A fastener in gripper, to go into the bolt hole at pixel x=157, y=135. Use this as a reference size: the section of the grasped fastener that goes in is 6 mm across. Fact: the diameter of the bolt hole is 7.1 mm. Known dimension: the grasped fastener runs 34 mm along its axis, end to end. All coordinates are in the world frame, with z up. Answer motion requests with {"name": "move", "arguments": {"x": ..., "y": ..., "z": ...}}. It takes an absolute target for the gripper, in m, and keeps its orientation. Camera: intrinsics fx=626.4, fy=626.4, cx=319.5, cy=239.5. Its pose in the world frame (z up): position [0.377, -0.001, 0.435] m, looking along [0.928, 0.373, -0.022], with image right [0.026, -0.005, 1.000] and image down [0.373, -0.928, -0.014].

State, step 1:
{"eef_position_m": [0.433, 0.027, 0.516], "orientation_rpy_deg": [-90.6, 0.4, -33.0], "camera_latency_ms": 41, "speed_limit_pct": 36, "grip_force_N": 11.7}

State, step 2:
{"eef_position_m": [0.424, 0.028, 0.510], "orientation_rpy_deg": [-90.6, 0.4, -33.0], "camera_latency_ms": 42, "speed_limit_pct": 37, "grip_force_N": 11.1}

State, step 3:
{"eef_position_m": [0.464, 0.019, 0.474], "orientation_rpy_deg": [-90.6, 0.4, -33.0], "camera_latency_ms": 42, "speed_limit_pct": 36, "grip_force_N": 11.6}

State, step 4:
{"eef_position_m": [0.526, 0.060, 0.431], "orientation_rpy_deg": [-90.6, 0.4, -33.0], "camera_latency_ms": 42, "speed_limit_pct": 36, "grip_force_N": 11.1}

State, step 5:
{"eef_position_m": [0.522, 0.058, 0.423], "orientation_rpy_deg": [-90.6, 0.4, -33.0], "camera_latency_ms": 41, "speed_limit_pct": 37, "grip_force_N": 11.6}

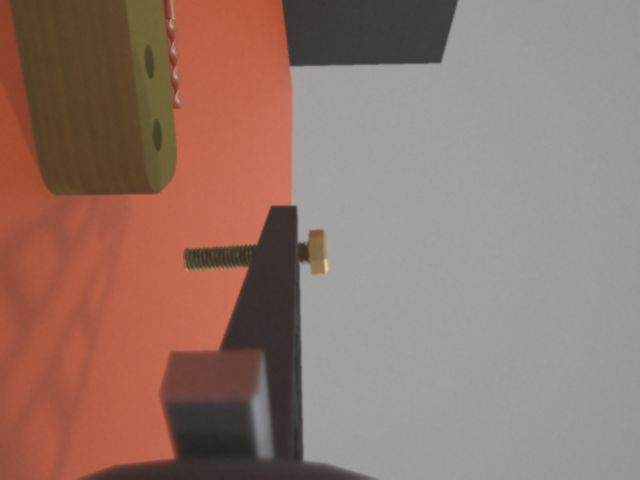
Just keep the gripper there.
{"name": "move", "arguments": {"x": 0.522, "y": 0.058, "z": 0.423}}
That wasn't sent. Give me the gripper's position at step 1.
[0.433, 0.027, 0.516]
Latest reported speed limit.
37%
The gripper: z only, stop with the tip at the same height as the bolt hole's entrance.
{"name": "move", "arguments": {"x": 0.522, "y": 0.058, "z": 0.420}}
